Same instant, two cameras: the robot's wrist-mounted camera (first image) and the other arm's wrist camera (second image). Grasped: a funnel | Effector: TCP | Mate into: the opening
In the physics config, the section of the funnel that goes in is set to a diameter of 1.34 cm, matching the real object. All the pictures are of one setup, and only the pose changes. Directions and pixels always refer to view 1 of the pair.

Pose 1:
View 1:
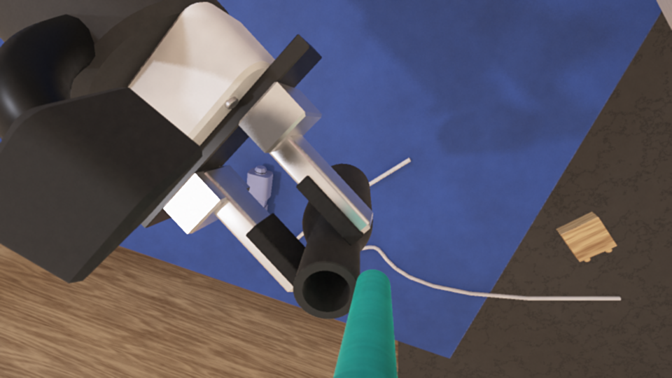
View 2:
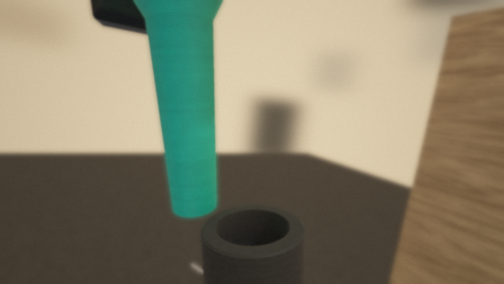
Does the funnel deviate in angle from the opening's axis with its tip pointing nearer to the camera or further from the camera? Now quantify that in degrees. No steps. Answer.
further, 4°
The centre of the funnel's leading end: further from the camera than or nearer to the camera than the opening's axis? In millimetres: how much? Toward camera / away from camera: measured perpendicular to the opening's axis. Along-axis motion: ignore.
nearer, 5.1 mm

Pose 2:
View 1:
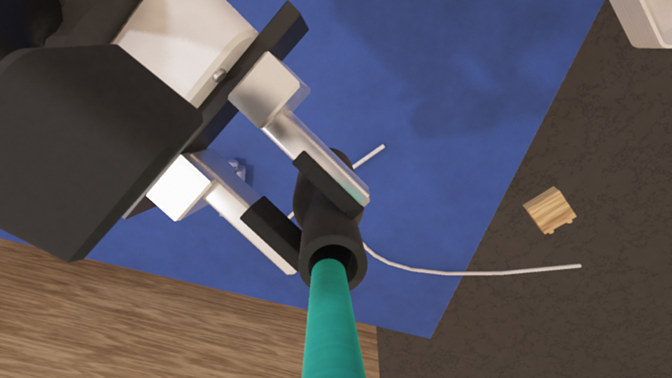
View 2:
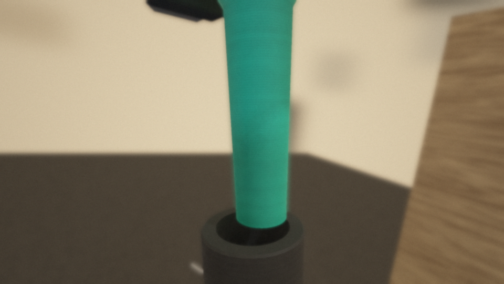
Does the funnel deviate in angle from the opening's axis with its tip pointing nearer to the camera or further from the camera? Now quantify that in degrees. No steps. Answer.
0°
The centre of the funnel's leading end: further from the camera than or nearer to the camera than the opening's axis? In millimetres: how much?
further, 1.0 mm

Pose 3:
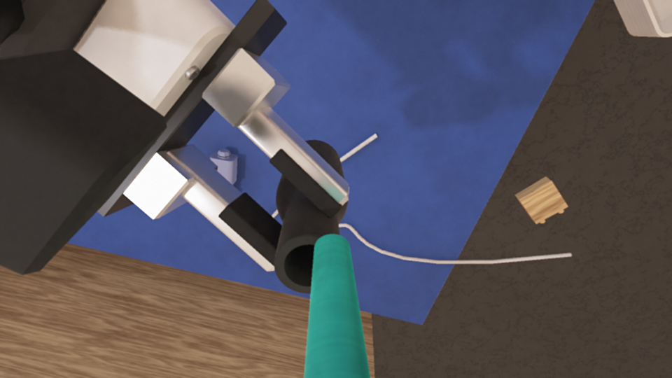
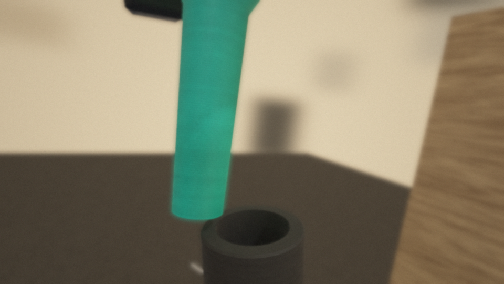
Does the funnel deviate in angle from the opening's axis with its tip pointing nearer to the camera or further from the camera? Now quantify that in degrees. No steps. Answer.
nearer, 10°
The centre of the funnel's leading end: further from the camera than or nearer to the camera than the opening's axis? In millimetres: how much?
nearer, 9.0 mm

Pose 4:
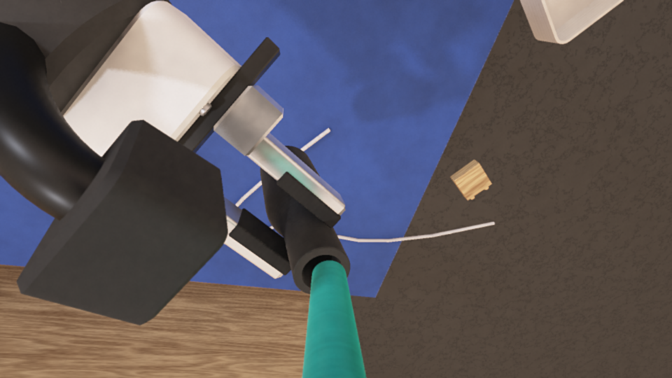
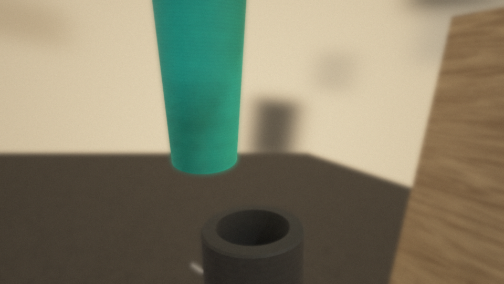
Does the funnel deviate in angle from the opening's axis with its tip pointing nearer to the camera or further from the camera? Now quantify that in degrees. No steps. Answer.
further, 10°
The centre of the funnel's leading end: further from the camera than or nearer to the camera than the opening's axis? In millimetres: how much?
nearer, 12.5 mm

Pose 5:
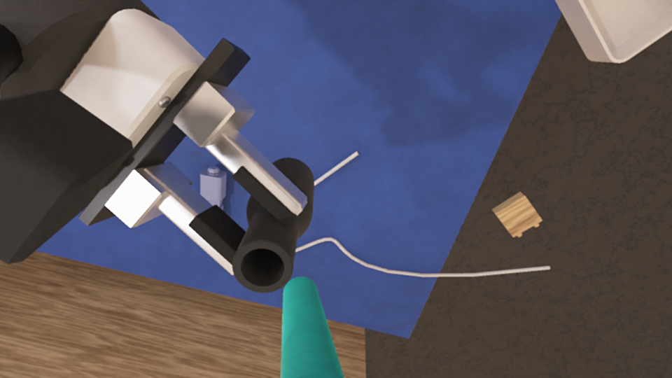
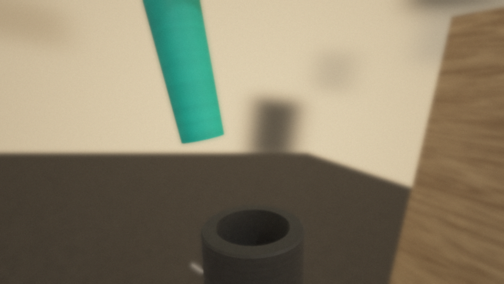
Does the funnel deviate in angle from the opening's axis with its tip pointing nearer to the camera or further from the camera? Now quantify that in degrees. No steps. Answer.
further, 8°
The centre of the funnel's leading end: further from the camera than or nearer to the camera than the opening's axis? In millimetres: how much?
nearer, 4.9 mm

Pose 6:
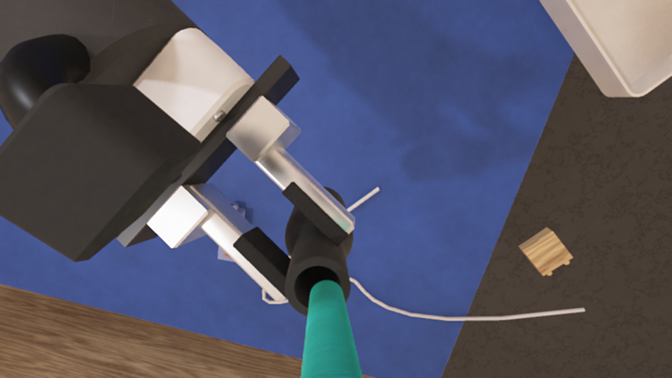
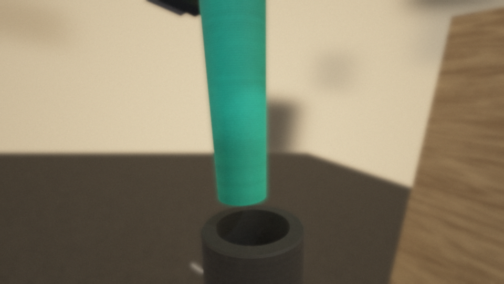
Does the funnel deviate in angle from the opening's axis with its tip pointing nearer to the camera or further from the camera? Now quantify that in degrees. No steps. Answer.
0°
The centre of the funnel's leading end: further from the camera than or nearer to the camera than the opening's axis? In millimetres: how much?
nearer, 0.2 mm
